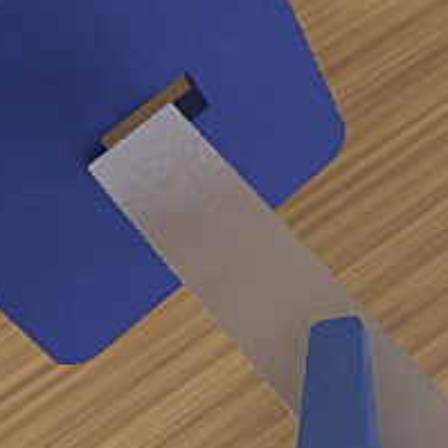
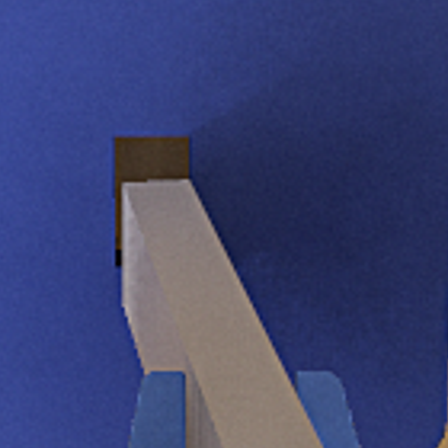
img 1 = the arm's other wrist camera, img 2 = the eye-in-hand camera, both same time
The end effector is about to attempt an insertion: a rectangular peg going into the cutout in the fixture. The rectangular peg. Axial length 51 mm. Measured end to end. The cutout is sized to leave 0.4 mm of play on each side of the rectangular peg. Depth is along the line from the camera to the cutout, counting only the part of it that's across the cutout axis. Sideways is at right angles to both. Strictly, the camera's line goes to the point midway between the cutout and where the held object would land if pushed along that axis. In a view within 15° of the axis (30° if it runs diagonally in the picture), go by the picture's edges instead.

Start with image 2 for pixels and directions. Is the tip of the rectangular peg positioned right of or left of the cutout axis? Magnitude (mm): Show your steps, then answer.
Tip at (154, 240), cutout at (152, 202)
Gap along the axis ≈ 0.5 mm
Pushed straight in, it lands at (154, 238)
Its miss has a component of 2.0 px right
Scale that way ≈ 12.54 px/mm
Offset = 2.0 / 12.54 = 0.2 mm
=> Right, 0.2 mm
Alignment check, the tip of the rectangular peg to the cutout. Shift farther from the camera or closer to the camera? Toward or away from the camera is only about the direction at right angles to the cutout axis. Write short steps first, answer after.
Image 2: tip at (154, 240), cutout at (152, 202)
Image 1: tip at (135, 144), cutout at (156, 122)
Let g be the gap along the axis, d the offset away from image 2's camera, and s the offset to the right in image 2
s ≈ 0.2 mm
In image 2 it looks 3.0 mm out along the axis: 0.35 g + 0.94 d = 3.0
In image 1 it looks 0.2 mm out along the axis: 0.72 g - 0.08 d + 0.69 s = 0.2
Solving: g = 0.4 mm, d = 3.0 mm
=> Closer
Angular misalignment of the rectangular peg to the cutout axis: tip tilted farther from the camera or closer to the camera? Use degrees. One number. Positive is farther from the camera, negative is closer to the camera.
0
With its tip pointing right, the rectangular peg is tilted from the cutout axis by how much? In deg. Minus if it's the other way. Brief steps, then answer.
Tip at (154, 240)
30 mm back along its center line: (224, 416)
If it were straight, that would be at (157, 422)
The difference has a component of 67.2 px right
At about 16.15 px/mm, that's 67.2 / 16.15 = 4.2 mm
Its back end leans asin(4.2 / 30) = 8° that way, so its tip points left
=> -8
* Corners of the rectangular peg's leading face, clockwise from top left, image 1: (90, 163), (165, 104), (179, 126), (106, 184)
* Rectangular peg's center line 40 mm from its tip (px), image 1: (399, 442)
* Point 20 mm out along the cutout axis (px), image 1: (266, 240)
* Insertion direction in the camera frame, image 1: [-0.57, -0.52, 0.64]
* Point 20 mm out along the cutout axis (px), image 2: (153, 306)
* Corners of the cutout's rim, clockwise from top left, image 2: (113, 136), (190, 136), (190, 266), (115, 267)
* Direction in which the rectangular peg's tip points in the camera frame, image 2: [-0.14, -0.25, 0.96]
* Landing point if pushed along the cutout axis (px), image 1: (133, 142)
